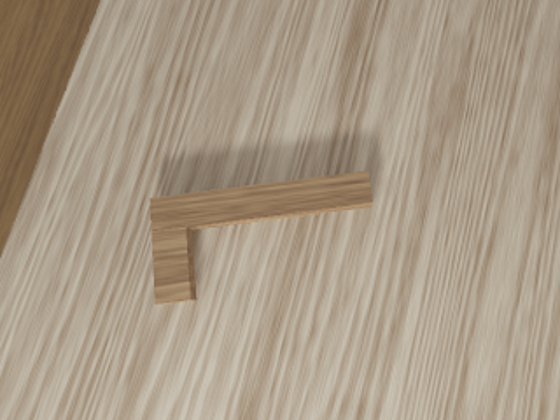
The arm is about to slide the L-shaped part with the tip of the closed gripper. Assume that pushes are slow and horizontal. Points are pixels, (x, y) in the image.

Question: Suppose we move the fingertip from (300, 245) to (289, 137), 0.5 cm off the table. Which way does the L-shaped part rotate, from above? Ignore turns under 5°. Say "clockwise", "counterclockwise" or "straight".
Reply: counterclockwise
